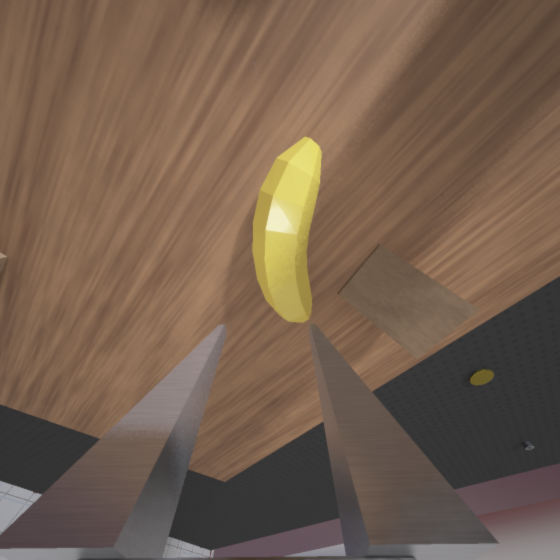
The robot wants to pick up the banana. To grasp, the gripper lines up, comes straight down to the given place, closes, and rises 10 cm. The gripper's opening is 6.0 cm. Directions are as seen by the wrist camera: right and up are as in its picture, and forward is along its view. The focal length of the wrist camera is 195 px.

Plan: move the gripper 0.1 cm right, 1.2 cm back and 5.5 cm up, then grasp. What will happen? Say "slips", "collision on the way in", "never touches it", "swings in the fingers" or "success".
success

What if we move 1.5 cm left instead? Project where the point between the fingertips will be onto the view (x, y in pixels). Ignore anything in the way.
(246, 328)

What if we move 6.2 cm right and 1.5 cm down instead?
(353, 349)

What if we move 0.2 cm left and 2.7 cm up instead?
(264, 290)
